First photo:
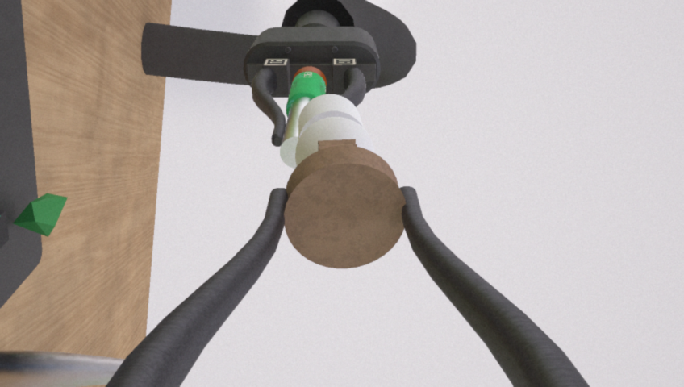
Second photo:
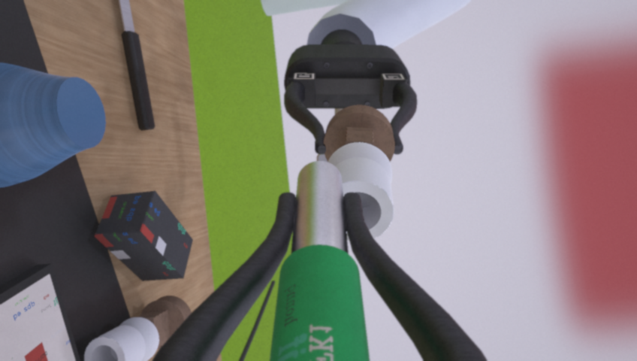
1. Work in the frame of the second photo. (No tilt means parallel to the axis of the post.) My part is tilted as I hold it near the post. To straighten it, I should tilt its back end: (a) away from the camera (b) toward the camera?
b
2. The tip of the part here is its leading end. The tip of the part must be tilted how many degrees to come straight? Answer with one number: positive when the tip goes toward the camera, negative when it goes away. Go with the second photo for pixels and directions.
-2°
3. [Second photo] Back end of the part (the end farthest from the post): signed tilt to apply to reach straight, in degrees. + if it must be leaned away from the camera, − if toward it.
-2°
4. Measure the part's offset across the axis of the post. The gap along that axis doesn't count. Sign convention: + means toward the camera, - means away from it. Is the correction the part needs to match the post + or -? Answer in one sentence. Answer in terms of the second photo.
The correction is +.
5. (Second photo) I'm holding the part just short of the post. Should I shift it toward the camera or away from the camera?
I should shift it toward the camera.
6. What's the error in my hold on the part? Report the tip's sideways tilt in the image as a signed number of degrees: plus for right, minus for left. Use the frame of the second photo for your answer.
-4°
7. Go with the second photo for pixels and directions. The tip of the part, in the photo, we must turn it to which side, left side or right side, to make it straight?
right
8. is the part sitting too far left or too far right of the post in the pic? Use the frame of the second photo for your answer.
too far right
